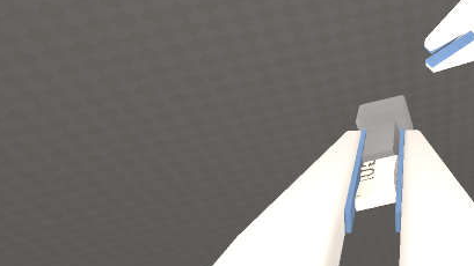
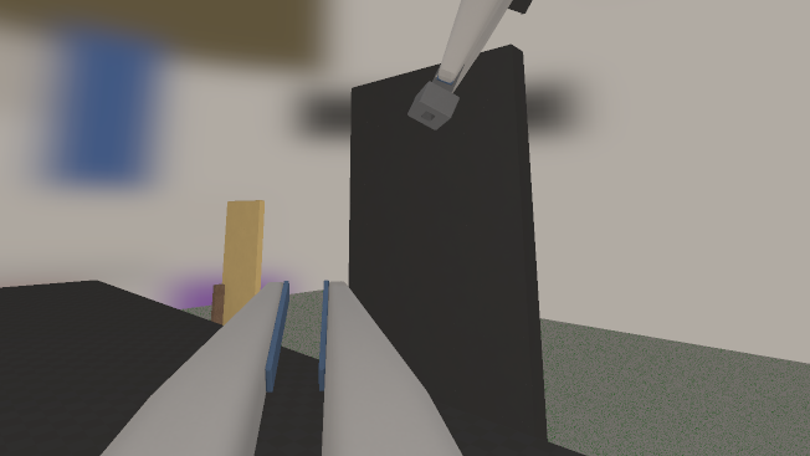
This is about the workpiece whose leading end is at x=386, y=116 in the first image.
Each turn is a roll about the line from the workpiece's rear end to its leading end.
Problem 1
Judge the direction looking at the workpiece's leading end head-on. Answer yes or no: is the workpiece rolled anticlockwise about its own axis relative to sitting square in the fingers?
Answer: No
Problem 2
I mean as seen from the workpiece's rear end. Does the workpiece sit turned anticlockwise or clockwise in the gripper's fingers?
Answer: Anticlockwise
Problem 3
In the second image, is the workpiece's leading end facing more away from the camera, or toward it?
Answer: Toward
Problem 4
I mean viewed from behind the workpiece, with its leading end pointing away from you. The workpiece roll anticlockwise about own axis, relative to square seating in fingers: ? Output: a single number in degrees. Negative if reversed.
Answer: +14
